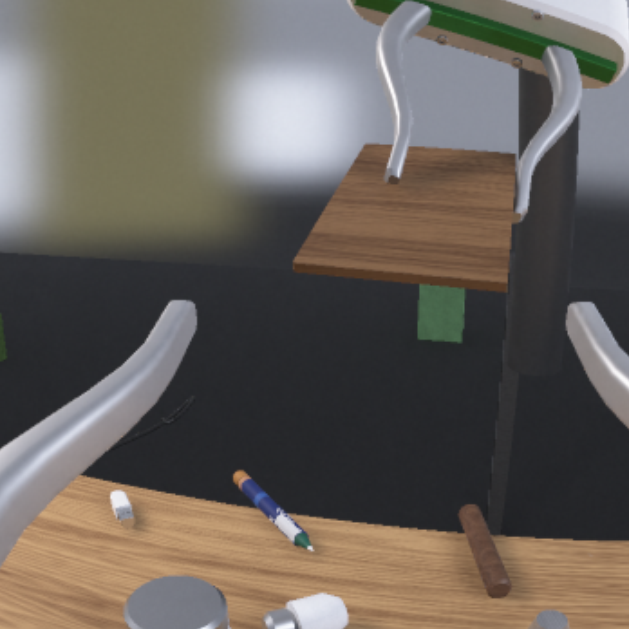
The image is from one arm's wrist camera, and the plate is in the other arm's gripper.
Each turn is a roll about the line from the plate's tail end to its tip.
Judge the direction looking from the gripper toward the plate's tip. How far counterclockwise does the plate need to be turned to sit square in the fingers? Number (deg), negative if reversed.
15
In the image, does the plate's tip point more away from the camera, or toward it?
Toward
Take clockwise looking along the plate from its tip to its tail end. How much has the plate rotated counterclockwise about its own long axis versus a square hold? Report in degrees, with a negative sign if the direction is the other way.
15
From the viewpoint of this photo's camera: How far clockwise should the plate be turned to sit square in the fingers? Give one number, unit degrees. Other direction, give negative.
15
